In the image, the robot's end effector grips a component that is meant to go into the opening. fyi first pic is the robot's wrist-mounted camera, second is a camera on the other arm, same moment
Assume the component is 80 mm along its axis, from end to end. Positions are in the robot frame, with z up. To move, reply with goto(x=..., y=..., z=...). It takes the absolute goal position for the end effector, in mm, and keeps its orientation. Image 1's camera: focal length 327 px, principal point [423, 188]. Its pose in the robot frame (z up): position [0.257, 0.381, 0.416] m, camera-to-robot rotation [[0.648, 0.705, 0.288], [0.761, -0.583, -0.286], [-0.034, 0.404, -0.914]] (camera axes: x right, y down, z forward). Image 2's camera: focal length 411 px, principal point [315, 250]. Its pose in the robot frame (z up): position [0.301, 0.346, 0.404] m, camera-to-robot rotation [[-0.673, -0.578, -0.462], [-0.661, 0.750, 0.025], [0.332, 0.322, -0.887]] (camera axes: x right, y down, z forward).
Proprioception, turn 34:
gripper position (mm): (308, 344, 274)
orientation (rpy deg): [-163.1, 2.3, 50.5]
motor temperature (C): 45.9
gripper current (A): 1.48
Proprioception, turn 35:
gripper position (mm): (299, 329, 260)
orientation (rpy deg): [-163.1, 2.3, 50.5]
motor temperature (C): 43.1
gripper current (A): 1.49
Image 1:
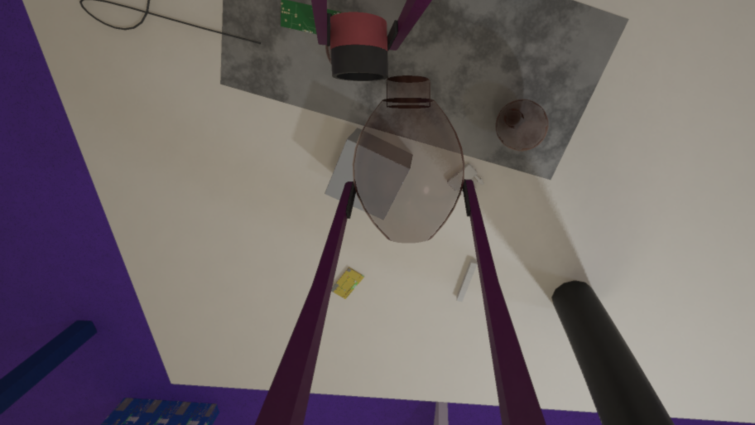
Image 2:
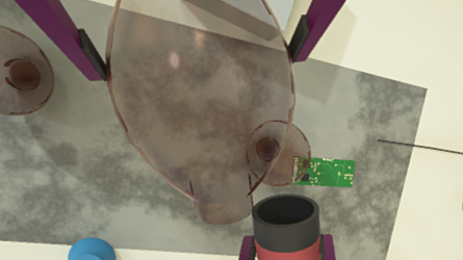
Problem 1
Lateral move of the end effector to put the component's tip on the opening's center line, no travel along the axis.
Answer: goto(x=284, y=313, z=267)

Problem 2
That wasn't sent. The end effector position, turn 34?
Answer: (308, 344, 274)
